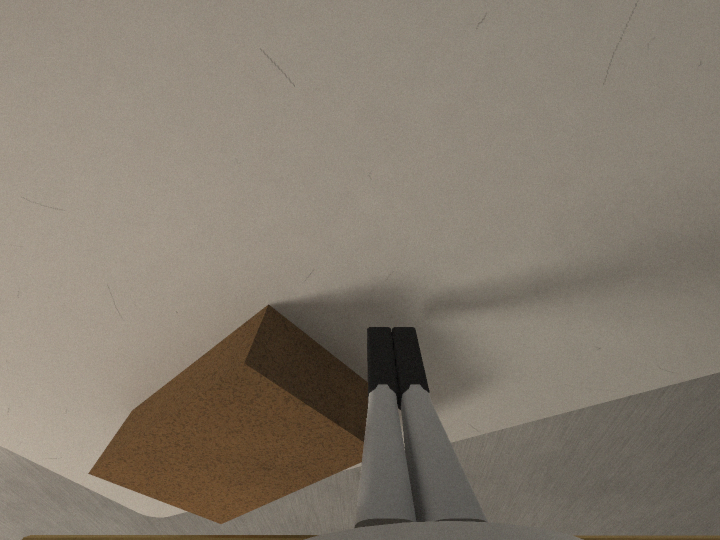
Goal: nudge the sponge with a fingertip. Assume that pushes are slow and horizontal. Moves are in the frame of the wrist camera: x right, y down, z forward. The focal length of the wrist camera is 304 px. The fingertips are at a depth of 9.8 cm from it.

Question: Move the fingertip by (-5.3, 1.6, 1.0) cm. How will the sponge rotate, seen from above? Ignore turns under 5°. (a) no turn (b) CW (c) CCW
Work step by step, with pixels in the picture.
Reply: The push goes from (390, 336) to (238, 374).
In the picture, it goes mostly left.
The center of mass is at (241, 429).
The push's line passes above the center of mass.
Pushing left, above the center of mass, turns it counterclockwise.
Answer: c

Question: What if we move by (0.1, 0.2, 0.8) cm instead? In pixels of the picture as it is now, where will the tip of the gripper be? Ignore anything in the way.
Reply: (390, 337)
